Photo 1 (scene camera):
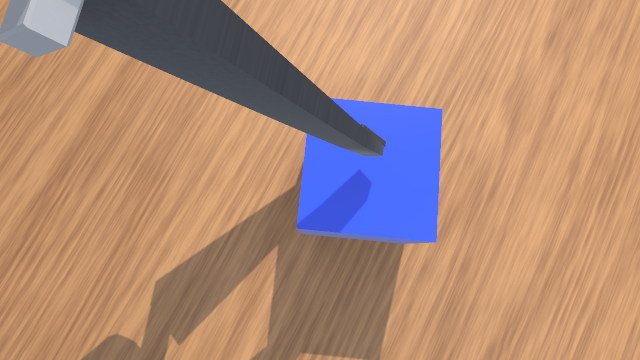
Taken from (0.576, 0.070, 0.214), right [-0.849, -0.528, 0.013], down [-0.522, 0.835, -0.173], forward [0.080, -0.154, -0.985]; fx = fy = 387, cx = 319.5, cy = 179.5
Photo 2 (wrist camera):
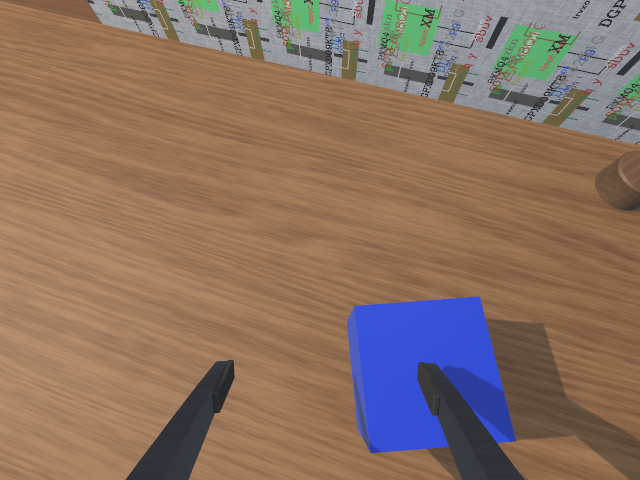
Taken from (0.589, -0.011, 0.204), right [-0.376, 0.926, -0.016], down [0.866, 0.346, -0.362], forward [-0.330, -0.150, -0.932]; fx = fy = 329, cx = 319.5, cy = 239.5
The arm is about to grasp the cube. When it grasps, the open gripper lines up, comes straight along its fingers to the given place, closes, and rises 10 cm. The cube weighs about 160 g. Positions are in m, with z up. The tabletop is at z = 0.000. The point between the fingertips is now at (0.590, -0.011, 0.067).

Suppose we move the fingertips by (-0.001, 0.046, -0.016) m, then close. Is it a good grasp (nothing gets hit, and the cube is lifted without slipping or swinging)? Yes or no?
Yes

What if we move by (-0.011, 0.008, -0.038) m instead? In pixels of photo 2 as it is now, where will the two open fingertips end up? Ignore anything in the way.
(278, 352) and (419, 353)

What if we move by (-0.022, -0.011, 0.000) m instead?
(236, 304) and (406, 305)

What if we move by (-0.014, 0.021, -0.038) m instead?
(304, 356) and (446, 357)

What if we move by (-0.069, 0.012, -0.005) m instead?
(327, 232) and (481, 233)

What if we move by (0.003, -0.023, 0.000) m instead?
(178, 352) and (357, 353)

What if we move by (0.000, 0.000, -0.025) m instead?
(248, 368) and (403, 369)

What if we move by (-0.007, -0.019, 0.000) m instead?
(200, 331) and (375, 332)
